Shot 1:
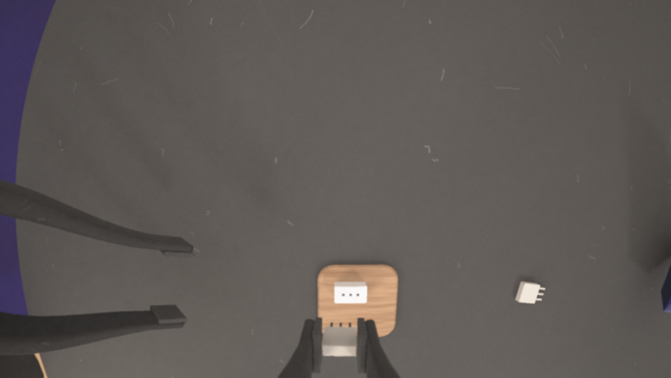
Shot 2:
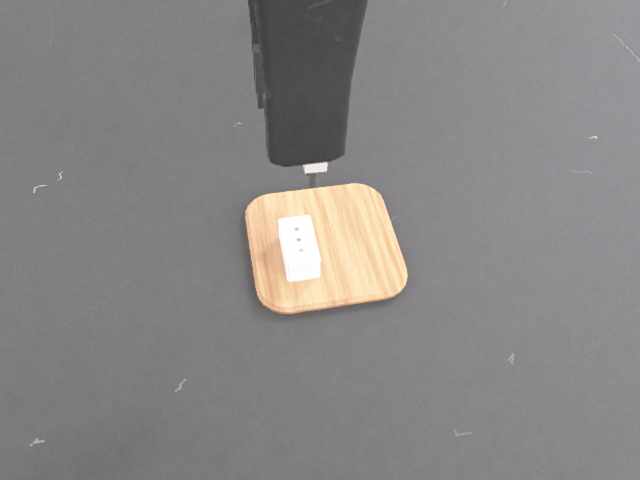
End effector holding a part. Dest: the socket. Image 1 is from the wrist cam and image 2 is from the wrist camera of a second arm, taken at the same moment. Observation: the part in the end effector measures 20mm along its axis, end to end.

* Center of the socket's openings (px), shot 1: (350, 294)
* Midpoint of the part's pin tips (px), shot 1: (340, 323)
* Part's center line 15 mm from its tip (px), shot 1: (339, 343)
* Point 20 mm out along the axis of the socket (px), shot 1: (352, 311)
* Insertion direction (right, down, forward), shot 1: [0.02, 0.00, 1.00]
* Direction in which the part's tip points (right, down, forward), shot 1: [0.04, -0.04, 1.00]
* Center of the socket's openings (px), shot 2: (298, 239)
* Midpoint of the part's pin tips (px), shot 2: (308, 174)
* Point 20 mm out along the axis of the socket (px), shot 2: (298, 187)
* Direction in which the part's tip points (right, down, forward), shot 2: [-0.08, 0.59, 0.80]
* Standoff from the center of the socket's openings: 29.2 mm
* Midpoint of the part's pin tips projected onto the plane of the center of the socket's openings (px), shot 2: (307, 252)
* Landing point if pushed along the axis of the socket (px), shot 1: (340, 297)

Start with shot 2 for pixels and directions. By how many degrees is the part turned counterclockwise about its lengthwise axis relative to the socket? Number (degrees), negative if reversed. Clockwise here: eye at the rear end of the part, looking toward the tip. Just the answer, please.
0

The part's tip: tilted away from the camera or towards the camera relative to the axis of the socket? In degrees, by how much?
Away, 1°

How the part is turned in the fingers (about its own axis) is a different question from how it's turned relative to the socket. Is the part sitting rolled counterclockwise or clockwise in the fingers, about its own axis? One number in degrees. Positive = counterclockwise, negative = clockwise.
0

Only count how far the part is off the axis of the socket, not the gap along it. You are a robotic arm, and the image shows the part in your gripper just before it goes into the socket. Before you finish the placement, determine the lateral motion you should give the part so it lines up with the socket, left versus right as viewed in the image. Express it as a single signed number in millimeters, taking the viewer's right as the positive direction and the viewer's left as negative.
-2.1 mm

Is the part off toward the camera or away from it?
toward

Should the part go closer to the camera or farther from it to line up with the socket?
Farther
